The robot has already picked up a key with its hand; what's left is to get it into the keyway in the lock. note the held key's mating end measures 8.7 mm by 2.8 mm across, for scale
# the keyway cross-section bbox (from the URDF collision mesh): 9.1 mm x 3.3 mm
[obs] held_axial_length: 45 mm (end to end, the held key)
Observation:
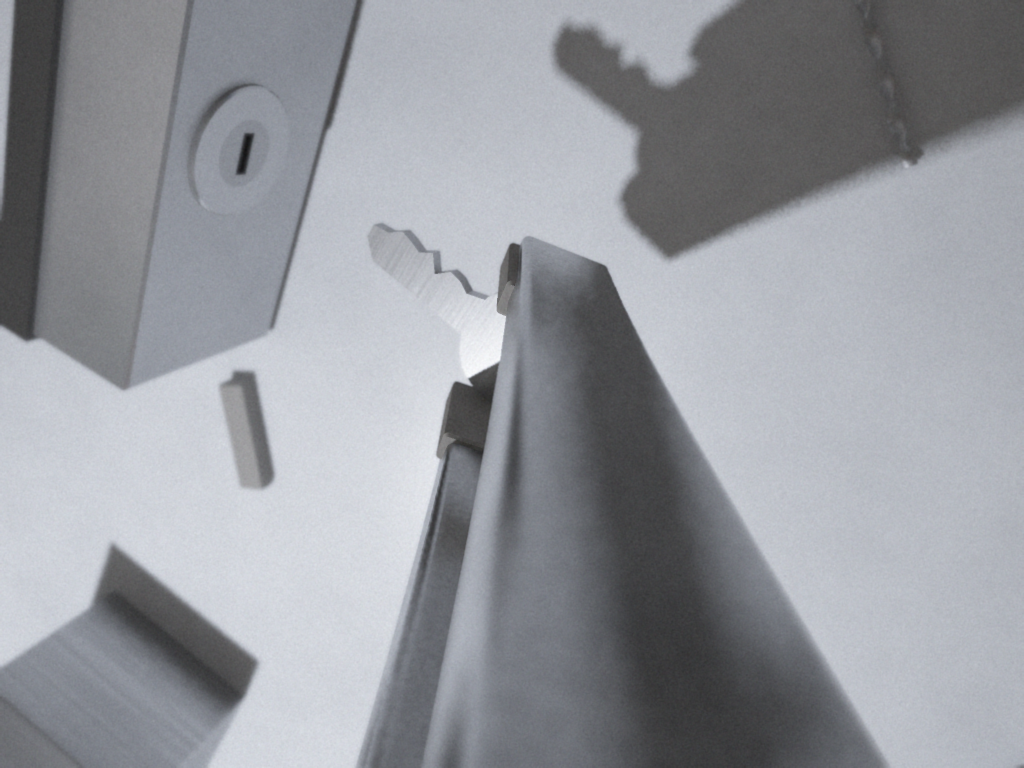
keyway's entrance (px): (244, 154)
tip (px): (374, 229)
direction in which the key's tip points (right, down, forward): [-0.77, -0.64, 0.08]
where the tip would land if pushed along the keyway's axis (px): (185, 126)
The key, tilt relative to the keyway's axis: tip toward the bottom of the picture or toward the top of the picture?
up
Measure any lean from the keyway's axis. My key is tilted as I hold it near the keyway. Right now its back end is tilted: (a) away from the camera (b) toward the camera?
a
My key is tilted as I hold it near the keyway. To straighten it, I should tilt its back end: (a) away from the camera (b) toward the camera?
b
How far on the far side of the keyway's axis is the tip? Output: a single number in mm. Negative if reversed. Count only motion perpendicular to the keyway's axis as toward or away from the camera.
-18.6
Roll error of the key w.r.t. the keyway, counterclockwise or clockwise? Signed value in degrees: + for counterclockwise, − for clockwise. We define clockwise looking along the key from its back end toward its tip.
2
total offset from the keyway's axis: 18.7 mm
